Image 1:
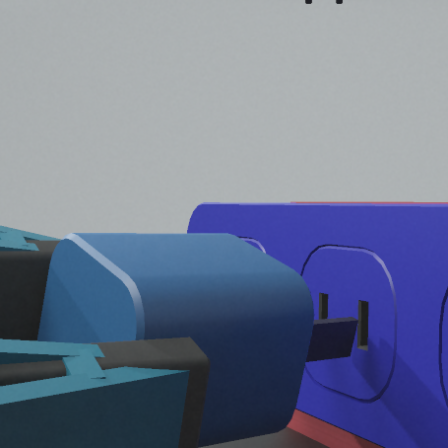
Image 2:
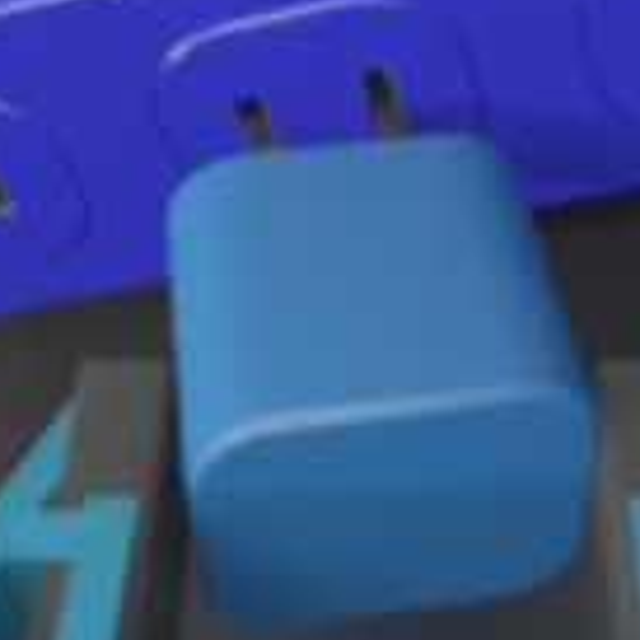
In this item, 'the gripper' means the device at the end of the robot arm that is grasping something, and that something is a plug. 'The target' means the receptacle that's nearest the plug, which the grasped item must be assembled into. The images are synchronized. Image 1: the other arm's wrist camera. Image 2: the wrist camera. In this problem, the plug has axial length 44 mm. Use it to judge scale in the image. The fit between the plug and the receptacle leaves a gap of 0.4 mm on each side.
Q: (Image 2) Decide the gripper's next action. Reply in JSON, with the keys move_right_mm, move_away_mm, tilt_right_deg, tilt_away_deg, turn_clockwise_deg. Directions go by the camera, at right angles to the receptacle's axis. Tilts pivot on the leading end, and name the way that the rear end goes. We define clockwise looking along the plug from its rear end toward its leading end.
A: {"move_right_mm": -0.3, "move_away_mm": 0.1, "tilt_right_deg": -9, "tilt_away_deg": 3, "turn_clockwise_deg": -16}
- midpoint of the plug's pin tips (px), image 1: (328, 321)
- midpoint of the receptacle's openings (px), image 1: (342, 320)
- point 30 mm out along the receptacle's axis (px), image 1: (176, 328)
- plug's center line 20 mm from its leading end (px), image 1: (230, 329)
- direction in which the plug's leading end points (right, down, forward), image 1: [0.76, 0.07, 0.65]
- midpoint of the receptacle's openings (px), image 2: (319, 114)
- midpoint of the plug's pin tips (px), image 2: (321, 133)
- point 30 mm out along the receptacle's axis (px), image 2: (307, 357)
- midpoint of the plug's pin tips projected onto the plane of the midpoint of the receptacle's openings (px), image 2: (322, 113)
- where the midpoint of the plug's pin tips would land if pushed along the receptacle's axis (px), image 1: (343, 320)
